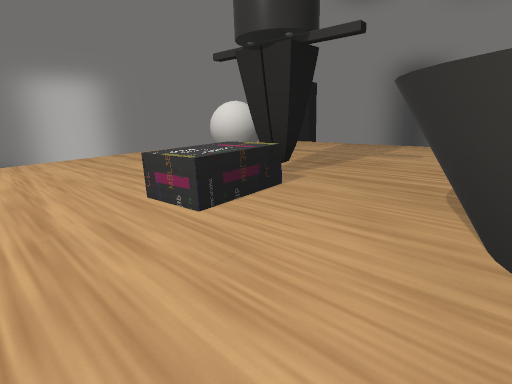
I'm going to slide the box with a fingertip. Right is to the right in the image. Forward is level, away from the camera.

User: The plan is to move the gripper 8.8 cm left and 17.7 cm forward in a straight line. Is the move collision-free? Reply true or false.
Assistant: false
